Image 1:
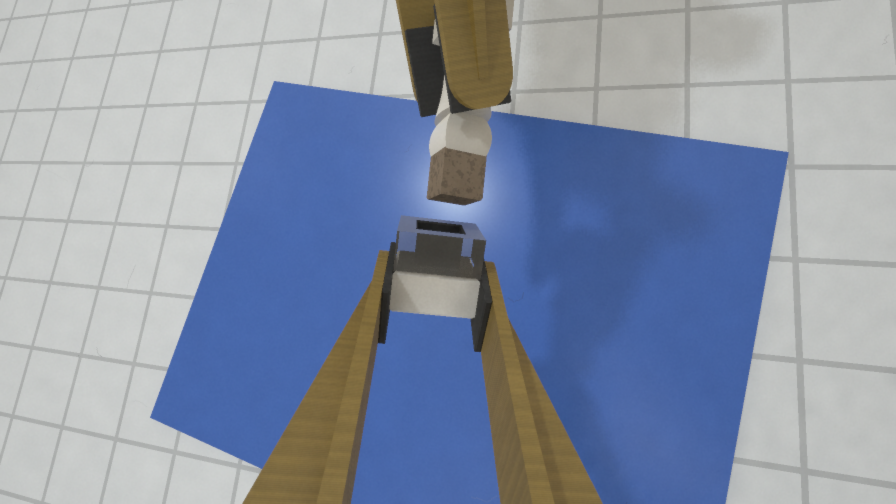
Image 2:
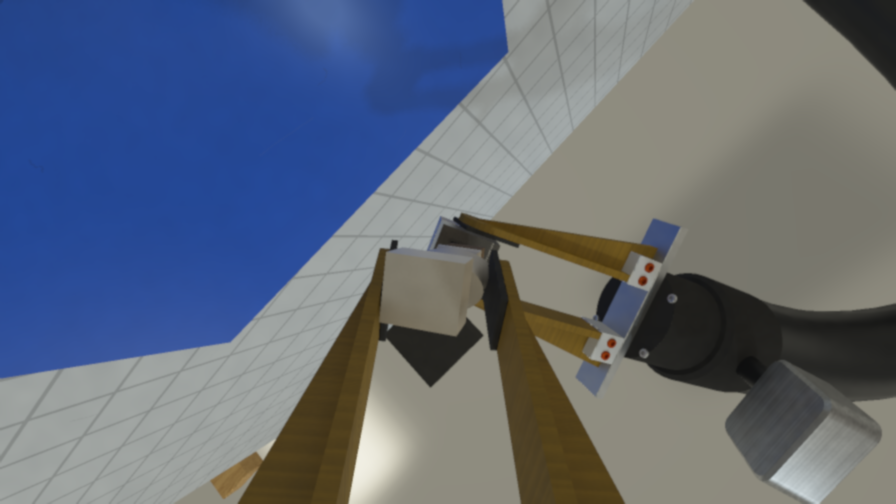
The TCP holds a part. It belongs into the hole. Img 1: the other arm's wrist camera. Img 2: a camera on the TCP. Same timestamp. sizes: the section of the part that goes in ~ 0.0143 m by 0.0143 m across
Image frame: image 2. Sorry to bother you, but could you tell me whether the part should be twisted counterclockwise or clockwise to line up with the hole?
Clockwise
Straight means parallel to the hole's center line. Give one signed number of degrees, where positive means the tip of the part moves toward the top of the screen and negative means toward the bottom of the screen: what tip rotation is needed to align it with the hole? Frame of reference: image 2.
6
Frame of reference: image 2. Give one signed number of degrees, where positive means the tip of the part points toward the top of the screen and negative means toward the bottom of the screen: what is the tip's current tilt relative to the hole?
-6
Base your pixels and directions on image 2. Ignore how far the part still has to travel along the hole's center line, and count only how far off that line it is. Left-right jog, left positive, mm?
1.5 mm
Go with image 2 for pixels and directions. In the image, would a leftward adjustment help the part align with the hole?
Yes
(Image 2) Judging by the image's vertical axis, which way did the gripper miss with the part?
Up
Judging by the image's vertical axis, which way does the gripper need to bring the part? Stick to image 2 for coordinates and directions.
Down
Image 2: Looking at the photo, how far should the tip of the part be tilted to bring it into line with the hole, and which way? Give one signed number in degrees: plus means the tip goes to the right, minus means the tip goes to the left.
-16°
